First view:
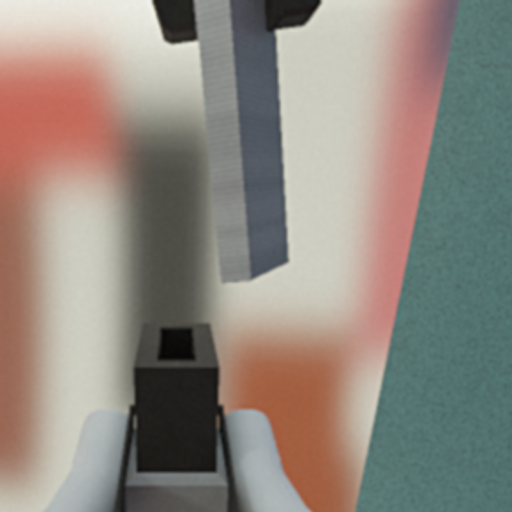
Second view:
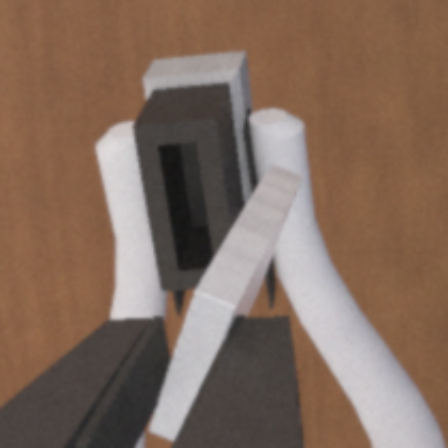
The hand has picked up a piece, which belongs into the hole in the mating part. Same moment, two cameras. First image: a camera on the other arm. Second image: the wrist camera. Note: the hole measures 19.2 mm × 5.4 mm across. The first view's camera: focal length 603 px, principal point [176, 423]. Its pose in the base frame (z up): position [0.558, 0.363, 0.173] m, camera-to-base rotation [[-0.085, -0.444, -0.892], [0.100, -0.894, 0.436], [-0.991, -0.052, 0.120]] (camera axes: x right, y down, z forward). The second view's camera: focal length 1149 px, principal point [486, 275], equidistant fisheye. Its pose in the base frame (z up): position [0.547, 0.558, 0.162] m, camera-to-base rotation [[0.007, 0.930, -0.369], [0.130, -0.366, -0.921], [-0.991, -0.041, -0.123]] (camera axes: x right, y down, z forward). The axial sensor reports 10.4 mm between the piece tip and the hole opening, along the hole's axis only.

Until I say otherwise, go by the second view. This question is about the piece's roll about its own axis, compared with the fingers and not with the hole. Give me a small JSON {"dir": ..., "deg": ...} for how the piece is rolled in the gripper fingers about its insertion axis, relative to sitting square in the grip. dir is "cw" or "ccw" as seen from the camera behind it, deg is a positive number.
{"dir": "cw", "deg": 25.9}
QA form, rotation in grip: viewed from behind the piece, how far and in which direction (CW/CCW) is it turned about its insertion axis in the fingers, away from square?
25.9° CW
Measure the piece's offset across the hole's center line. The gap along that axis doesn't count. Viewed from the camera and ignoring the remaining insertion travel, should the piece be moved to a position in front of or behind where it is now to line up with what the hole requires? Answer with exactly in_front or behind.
behind
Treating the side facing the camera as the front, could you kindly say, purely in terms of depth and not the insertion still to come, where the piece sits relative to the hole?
In front of it
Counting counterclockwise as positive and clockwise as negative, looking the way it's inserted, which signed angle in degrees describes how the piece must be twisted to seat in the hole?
25.9°
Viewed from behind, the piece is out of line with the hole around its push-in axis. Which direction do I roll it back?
Counterclockwise
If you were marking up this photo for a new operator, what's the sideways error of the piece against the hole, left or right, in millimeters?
Right, 11 mm
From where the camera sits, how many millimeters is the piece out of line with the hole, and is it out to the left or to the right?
11 mm, to the right
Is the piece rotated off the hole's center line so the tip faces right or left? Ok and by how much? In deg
7.5 deg right
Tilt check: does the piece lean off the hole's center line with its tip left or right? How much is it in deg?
7.5 deg right
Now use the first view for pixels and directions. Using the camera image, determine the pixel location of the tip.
[257, 272]
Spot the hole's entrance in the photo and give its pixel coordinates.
[176, 342]
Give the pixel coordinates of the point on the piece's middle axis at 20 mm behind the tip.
[246, 122]
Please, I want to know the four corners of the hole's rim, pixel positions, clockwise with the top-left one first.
[160, 327], [192, 327], [196, 360], [156, 360]
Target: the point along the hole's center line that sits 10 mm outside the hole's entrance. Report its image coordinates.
[176, 276]
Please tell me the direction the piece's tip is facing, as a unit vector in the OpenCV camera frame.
[0.12, 0.93, 0.34]
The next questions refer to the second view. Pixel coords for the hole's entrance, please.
[186, 208]
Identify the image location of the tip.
[264, 229]
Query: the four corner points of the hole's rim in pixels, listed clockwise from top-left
[157, 145], [196, 141], [215, 268], [178, 271]
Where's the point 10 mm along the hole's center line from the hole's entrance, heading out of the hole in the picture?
[175, 239]
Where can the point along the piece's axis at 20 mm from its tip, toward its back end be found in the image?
[228, 298]
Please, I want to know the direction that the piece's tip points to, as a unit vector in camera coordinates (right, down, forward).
[0.03, -0.42, 0.91]
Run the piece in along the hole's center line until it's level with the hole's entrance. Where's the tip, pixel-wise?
[270, 197]
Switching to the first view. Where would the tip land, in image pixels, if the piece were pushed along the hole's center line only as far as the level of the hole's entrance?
[254, 341]
